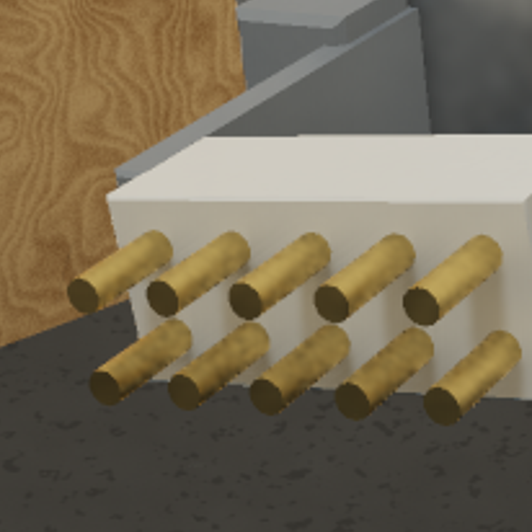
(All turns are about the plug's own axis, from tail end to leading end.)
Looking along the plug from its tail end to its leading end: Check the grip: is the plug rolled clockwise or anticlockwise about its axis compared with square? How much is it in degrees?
Clockwise, 6 degrees
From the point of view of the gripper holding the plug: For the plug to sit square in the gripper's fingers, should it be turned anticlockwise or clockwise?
Anticlockwise
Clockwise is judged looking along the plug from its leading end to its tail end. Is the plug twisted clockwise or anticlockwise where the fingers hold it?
Anticlockwise
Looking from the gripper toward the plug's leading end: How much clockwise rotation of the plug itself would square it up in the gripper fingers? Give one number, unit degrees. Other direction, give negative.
-6
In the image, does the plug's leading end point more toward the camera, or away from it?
Toward
